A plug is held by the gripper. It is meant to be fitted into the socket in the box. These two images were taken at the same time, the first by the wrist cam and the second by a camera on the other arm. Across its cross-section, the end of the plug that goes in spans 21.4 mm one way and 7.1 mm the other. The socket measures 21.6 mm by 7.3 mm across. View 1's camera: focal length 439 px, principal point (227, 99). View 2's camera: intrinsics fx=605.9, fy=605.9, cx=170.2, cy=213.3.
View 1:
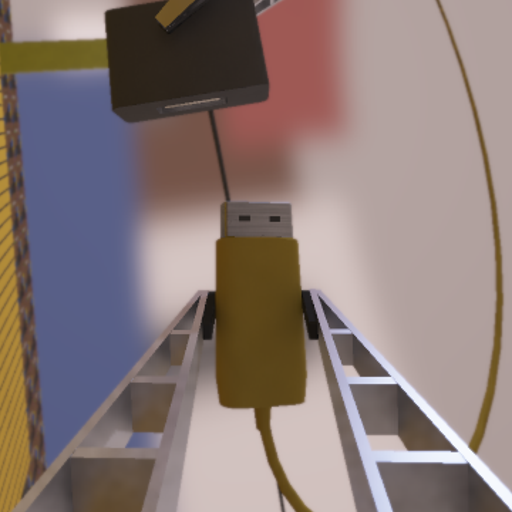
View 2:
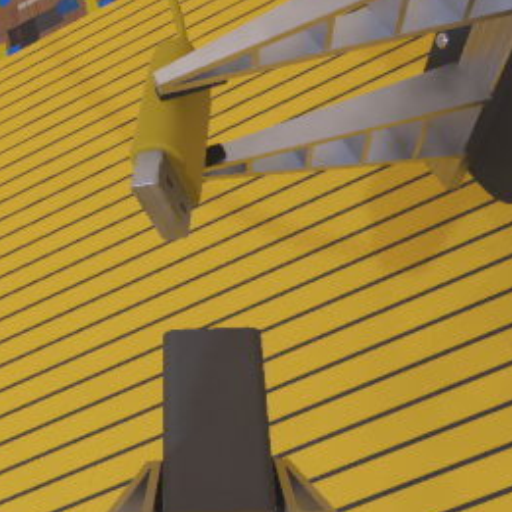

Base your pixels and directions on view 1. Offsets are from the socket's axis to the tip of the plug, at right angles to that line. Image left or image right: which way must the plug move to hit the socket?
Image left
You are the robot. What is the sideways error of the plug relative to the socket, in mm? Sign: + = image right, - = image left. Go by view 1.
+14.9 mm
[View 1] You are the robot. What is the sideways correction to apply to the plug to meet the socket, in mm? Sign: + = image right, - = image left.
-14.9 mm
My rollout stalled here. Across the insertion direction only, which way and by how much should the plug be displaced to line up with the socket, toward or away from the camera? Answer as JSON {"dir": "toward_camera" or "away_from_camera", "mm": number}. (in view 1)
{"dir": "toward_camera", "mm": 9.7}
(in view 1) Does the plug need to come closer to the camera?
Yes.
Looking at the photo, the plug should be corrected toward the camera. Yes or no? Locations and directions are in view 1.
Yes
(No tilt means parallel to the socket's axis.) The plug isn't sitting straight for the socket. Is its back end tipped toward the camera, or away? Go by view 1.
Toward
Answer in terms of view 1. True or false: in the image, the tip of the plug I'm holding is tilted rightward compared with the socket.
True
